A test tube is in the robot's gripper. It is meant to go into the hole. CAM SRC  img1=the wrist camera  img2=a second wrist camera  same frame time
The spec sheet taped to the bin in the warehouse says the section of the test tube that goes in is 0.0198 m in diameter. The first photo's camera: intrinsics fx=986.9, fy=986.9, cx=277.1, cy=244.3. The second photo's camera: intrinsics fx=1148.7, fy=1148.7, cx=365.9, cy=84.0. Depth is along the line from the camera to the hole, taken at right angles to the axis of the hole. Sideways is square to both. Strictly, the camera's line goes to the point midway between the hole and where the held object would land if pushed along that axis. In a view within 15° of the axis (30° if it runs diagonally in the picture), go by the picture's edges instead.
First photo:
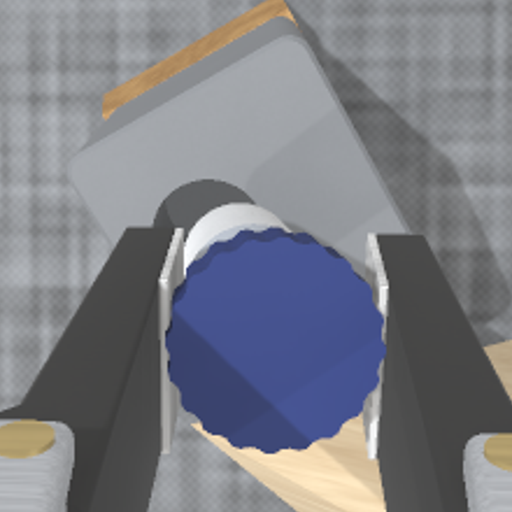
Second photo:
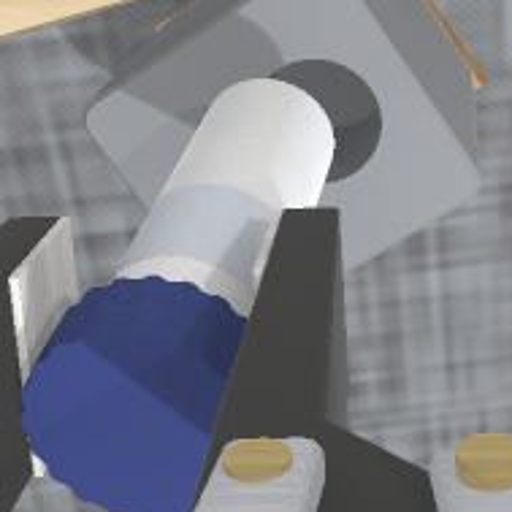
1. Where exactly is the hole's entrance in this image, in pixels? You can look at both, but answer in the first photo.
(208, 234)
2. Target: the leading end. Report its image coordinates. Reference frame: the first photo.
(239, 258)
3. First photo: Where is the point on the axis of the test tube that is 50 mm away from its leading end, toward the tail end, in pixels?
(265, 320)
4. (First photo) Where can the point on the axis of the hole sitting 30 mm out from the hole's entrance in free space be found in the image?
(200, 287)
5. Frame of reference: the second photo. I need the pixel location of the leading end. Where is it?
(270, 135)
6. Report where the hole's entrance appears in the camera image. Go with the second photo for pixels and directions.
(316, 122)
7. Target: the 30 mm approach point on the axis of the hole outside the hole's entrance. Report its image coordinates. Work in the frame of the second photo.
(291, 194)
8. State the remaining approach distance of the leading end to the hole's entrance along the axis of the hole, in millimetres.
9.9 mm
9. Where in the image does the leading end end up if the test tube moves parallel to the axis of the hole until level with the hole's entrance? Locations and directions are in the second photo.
(279, 114)
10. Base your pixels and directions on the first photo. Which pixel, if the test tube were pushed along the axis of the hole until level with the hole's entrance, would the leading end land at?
(240, 243)
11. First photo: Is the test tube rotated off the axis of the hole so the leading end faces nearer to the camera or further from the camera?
further
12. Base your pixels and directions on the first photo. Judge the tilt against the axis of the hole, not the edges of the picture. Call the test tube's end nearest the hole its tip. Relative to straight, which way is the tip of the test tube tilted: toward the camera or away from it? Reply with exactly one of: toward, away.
away
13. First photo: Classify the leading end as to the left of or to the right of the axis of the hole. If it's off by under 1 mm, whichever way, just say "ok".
right
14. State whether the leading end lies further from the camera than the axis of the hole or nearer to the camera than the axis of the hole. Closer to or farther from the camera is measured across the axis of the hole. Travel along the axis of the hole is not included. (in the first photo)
further
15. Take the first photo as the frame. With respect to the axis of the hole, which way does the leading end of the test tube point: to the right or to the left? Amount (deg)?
left, 4°
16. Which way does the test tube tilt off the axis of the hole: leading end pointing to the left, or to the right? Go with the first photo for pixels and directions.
left
